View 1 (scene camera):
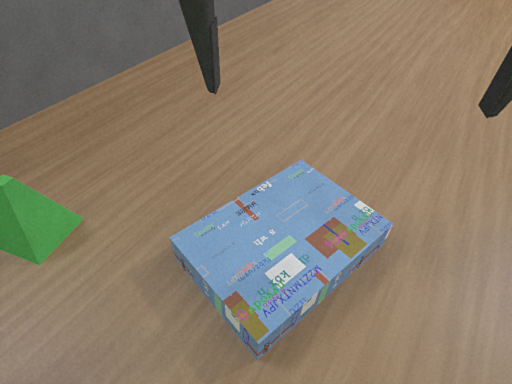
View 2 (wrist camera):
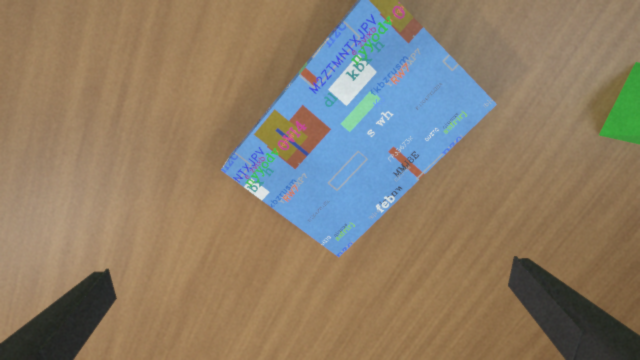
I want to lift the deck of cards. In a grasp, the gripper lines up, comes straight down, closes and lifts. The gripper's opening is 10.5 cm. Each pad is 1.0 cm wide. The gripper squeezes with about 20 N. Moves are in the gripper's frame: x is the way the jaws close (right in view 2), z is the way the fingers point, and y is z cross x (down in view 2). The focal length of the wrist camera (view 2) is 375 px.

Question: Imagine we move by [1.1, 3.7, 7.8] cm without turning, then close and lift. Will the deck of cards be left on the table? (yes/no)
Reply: yes
